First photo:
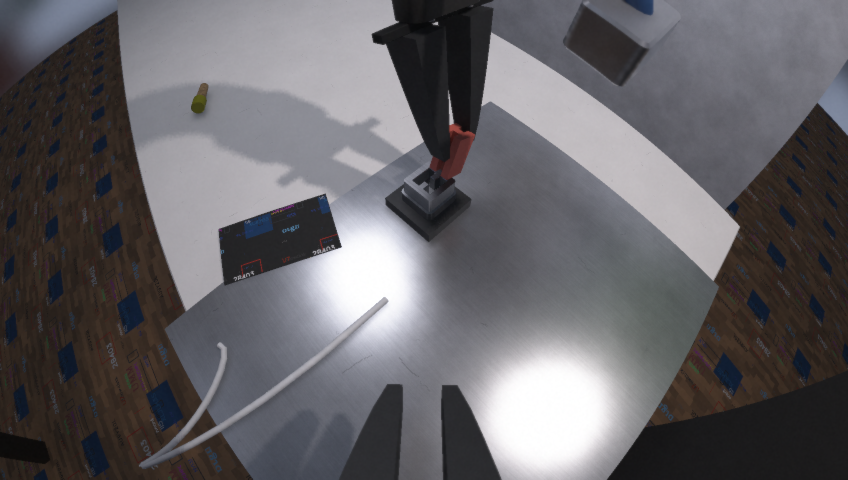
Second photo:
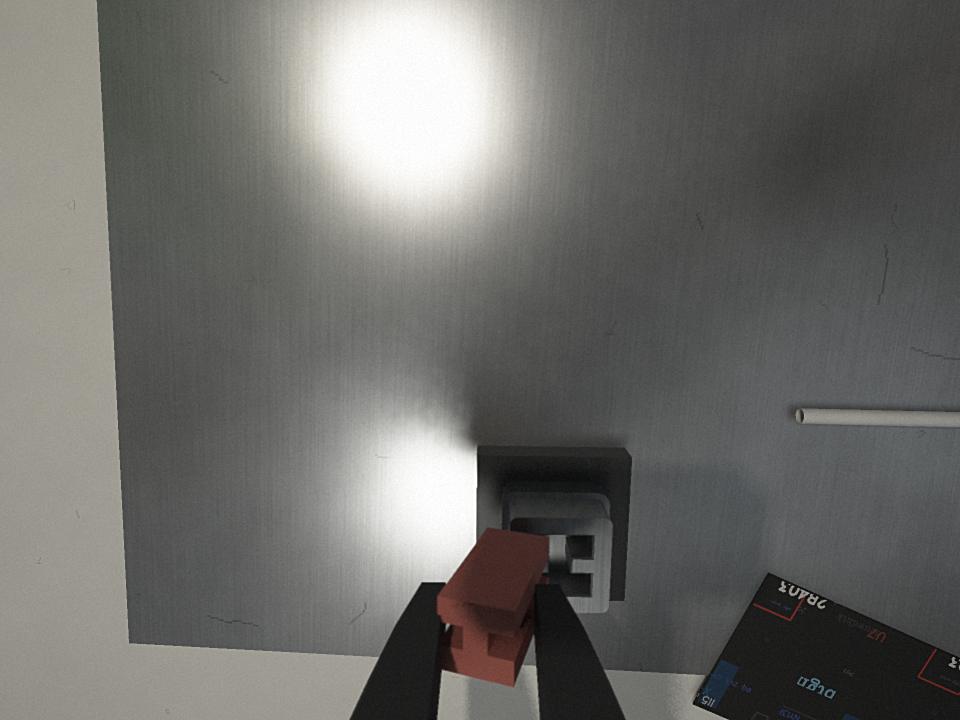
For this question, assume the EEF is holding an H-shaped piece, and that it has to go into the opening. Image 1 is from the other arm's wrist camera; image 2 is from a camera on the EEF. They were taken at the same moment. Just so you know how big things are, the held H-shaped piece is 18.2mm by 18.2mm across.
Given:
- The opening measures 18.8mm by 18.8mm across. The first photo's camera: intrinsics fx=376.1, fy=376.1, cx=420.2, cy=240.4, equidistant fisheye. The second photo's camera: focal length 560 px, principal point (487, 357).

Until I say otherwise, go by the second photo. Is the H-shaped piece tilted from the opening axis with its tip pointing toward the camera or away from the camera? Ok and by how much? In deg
Away, 3 deg

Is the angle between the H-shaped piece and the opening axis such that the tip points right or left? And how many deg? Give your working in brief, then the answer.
Tip at (517, 562)
30 mm back along its center line: (484, 623)
If it were straight, that would be at (522, 628)
The difference has a component of 37.4 px left
At about 4.27 px/mm, that's 37.4 / 4.27 = 8.8 mm
Its tail end leans asin(8.8 / 30) = 17° that way, so its tip points right
Final answer: Right, 17 deg

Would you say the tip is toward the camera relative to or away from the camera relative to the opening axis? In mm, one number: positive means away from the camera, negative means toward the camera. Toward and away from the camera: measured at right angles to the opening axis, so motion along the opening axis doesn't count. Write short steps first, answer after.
The second photo: tip at (517, 562), opening at (560, 565)
The first photo: tip at (445, 170), opening at (429, 180)
Let g be the gap along the axis, d the offset away from the second photo's camera, and s the offset to the right in the second photo
s ≈ -12.1 mm
In the second photo it looks -3.2 mm out along the axis: 0.5 g + 0.87 d + 0.06 s = -3.2
In the first photo it looks 11.5 mm across the axis (right is positive): -0.85 d - 0.52 s = 11.5
Solving: g = 5.7 mm, d = -6.1 mm
Final answer: -6.1

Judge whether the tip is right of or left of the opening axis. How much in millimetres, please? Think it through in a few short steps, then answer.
Tip at (517, 562), opening at (560, 565)
Gap along the axis ≈ 5.6 mm
Pushed straight in, it lands at (516, 552)
Its miss has a component of 40.9 px left
Scale that way ≈ 3.39 px/mm
Offset = 40.9 / 3.39 = 12.1 mm
Final answer: Left, 12.1 mm

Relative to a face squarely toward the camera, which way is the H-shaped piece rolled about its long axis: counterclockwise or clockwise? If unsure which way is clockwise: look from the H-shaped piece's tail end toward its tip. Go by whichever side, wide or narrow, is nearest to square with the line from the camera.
Counterclockwise
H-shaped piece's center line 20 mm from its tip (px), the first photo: (452, 149)
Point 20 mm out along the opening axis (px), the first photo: (430, 163)
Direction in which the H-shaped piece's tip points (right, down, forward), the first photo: [-0.23, 0.66, 0.72]
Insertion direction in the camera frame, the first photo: [-0.02, 0.50, 0.86]
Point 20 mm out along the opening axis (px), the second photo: (568, 605)
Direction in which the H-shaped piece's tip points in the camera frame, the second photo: [0.31, -0.14, 0.94]
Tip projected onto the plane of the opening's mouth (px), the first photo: (444, 174)

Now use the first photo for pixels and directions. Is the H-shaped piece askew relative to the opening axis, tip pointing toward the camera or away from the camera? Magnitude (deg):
Toward, 13 deg
